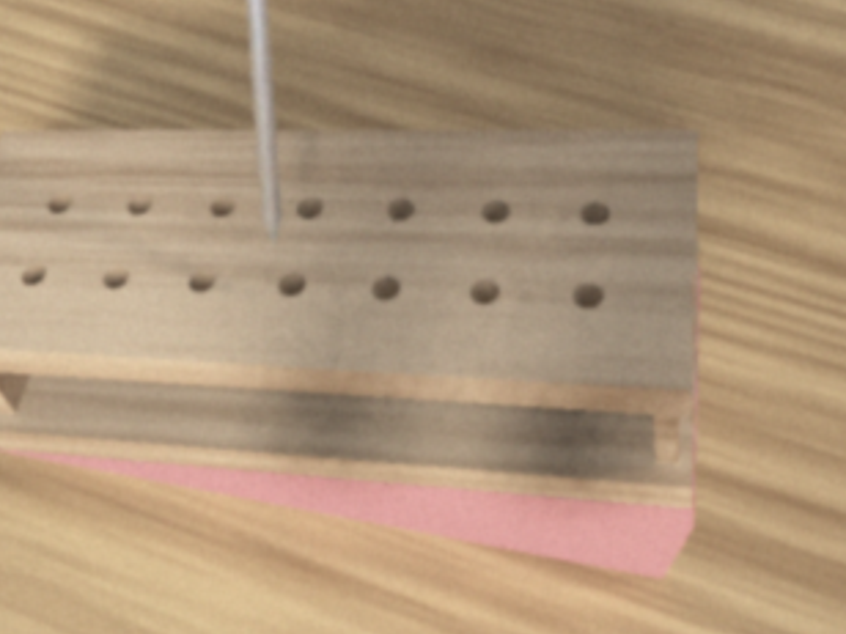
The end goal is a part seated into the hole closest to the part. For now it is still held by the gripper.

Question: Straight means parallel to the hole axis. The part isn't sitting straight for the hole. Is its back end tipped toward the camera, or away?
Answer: Away

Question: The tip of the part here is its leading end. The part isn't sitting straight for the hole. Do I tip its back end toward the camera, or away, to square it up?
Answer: Toward

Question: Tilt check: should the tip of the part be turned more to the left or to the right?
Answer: right

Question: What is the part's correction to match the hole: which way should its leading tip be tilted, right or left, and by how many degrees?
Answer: Right, 16 degrees
